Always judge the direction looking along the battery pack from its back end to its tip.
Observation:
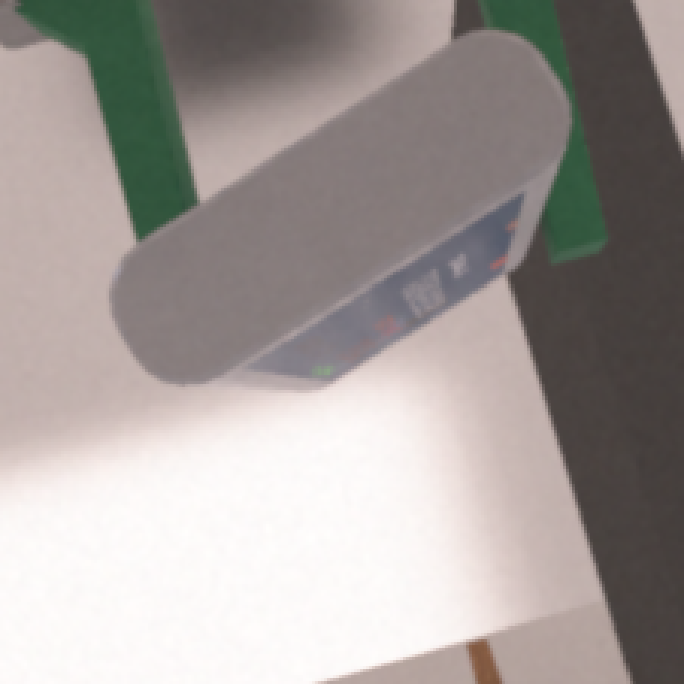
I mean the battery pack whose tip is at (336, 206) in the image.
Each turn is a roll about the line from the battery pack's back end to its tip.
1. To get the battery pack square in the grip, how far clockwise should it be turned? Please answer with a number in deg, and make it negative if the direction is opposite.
-18
